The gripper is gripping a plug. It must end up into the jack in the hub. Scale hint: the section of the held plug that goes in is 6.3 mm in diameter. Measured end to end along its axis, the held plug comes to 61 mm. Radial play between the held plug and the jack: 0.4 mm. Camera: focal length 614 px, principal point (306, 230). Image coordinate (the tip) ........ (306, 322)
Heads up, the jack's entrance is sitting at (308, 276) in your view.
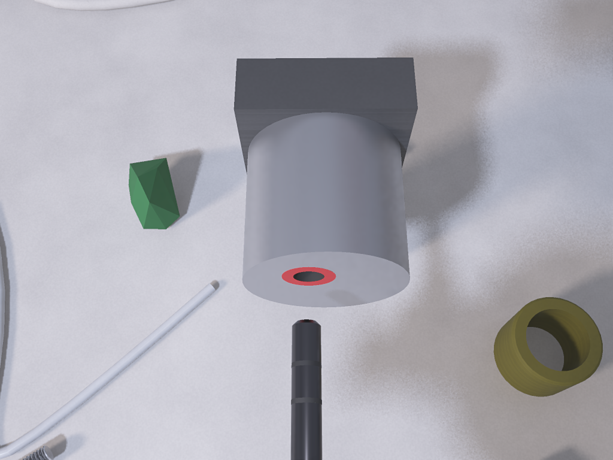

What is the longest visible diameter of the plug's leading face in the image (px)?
20 px

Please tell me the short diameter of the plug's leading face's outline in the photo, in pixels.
6 px

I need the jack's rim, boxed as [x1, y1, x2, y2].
[293, 271, 324, 281]

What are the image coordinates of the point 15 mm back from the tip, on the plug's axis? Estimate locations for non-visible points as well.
(306, 392)

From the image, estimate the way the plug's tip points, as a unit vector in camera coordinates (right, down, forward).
[0.00, -0.91, 0.41]

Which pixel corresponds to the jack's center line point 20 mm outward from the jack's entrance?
(308, 364)

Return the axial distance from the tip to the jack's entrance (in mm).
11.1 mm

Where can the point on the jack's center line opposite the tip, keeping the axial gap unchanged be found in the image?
(308, 324)

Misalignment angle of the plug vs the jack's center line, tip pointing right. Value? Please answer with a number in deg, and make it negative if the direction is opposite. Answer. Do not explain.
0

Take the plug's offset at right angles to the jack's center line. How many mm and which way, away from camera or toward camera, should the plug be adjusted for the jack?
1.7 mm away from the camera.

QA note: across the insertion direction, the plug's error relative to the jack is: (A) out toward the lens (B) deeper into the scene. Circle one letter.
A

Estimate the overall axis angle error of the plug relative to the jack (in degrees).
0°
